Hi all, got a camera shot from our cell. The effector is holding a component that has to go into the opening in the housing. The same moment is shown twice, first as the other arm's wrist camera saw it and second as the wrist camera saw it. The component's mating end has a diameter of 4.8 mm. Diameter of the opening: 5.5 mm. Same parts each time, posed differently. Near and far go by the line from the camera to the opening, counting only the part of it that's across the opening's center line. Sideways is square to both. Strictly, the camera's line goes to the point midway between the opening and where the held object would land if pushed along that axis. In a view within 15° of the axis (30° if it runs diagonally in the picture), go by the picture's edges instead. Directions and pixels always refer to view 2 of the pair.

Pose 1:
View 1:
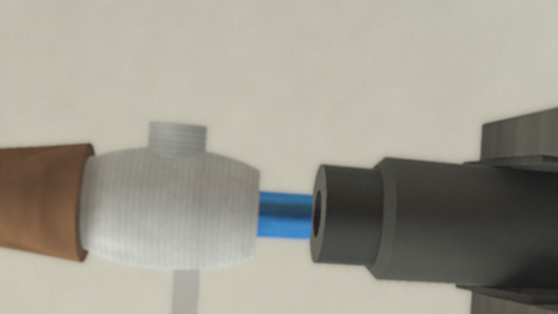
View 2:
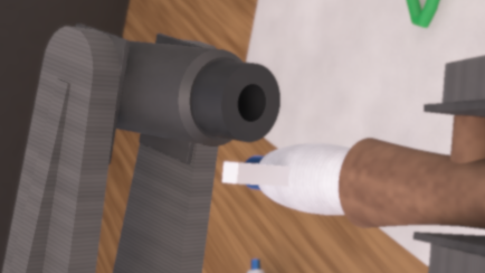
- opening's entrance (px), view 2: (251, 102)
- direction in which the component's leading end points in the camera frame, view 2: [-0.79, -0.06, 0.61]

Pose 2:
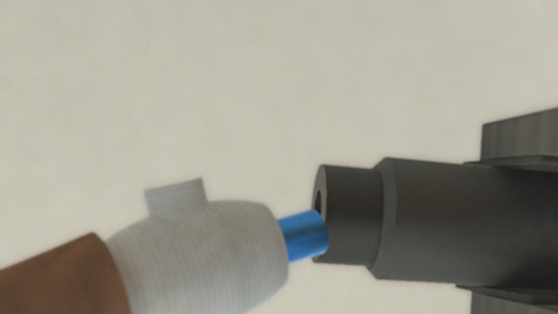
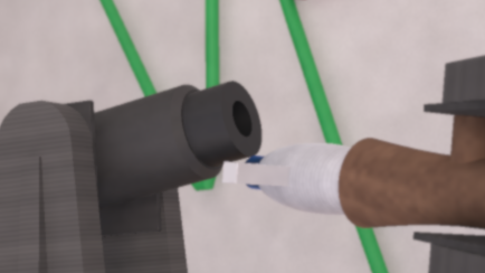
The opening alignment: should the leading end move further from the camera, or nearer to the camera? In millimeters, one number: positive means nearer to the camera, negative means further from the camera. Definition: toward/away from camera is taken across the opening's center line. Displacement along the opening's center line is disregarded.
-3.5
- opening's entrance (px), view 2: (242, 118)
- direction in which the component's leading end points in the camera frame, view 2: [-0.79, -0.06, 0.61]

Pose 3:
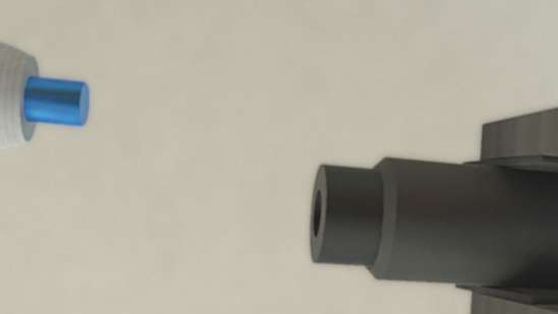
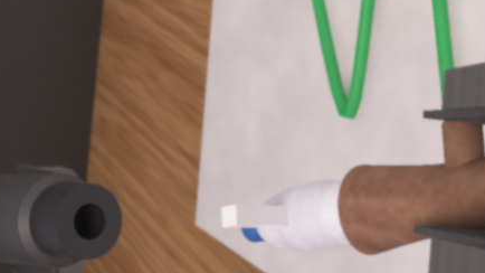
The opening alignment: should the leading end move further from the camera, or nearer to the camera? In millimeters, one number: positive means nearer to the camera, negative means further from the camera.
+9.6
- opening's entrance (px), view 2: (89, 221)
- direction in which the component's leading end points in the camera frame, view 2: [-0.79, 0.14, 0.60]

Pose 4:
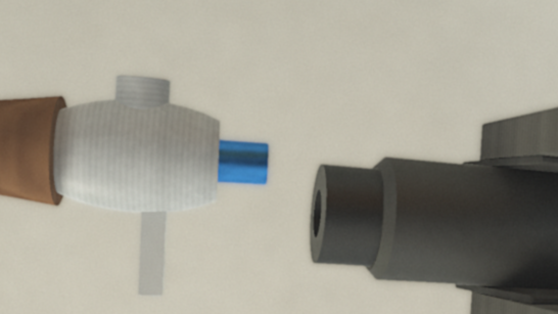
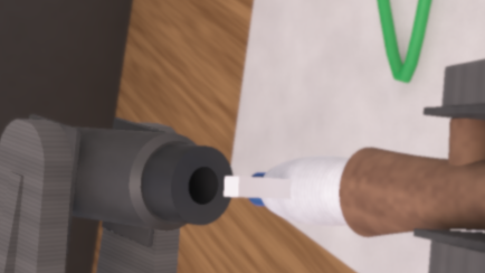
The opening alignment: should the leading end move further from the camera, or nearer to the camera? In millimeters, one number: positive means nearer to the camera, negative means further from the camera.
+5.1
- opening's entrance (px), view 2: (203, 185)
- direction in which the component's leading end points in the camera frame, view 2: [-0.77, 0.00, 0.63]

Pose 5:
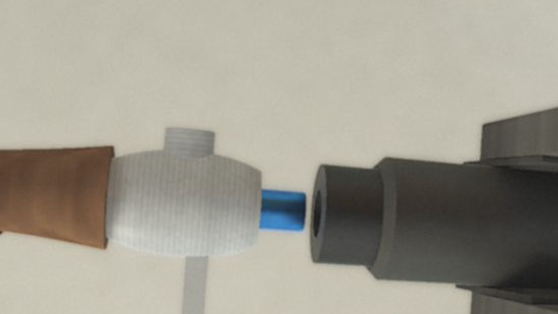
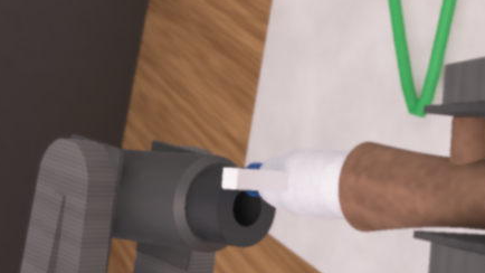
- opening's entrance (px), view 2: (247, 207)
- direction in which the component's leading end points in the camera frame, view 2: [-0.79, -0.04, 0.61]

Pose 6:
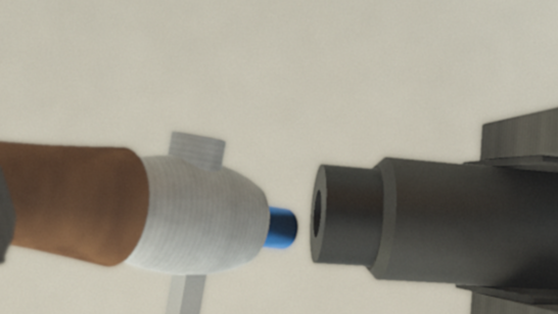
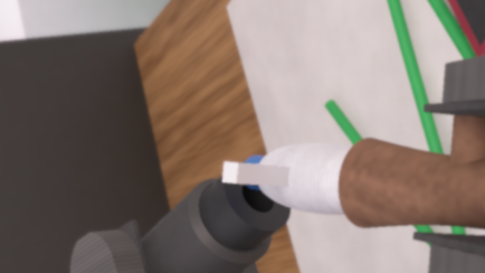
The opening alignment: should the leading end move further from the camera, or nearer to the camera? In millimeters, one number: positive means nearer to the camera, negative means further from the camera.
-0.7
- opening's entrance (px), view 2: (258, 195)
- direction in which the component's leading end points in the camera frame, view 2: [-0.79, -0.06, 0.61]
